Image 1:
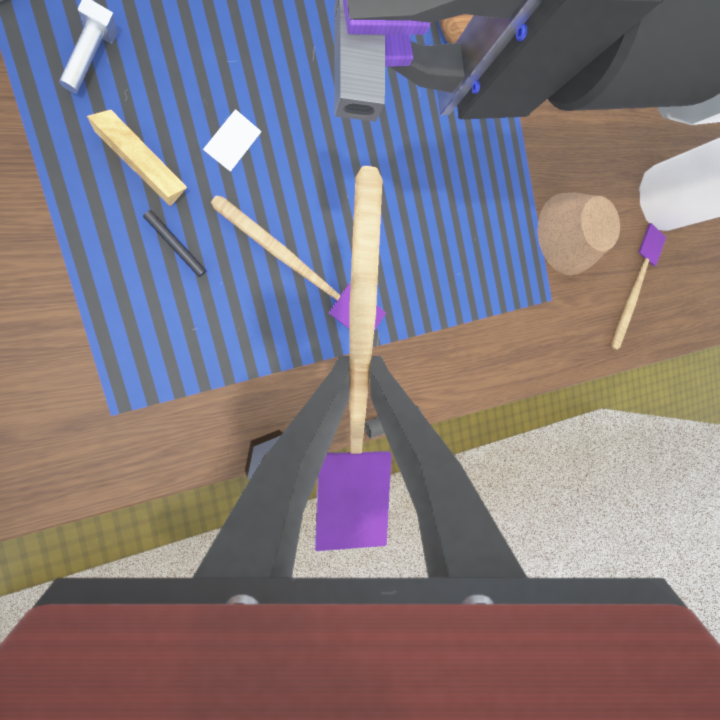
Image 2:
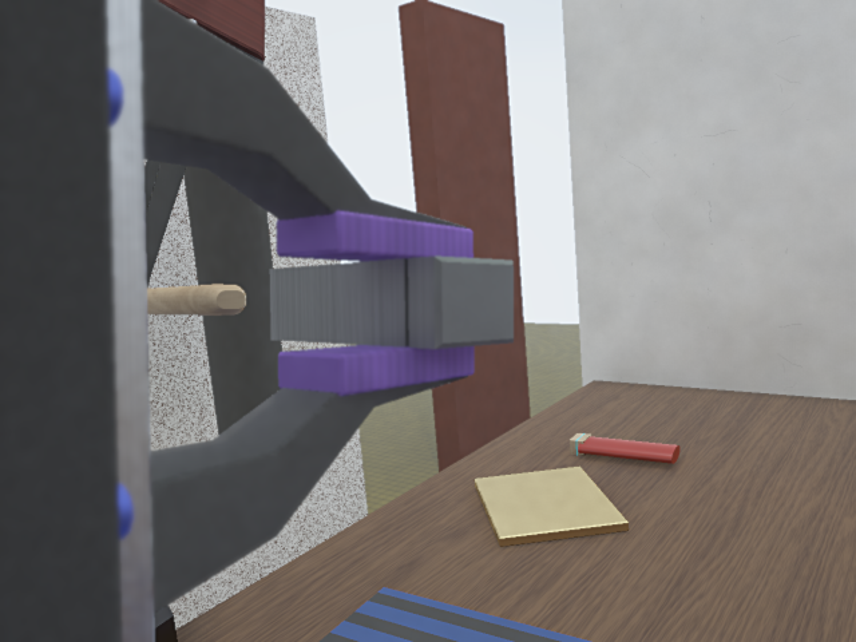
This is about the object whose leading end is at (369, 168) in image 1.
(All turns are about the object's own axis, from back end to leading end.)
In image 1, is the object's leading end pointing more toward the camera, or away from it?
away
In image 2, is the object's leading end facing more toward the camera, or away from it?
toward
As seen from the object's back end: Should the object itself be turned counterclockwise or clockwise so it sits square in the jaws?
counterclockwise
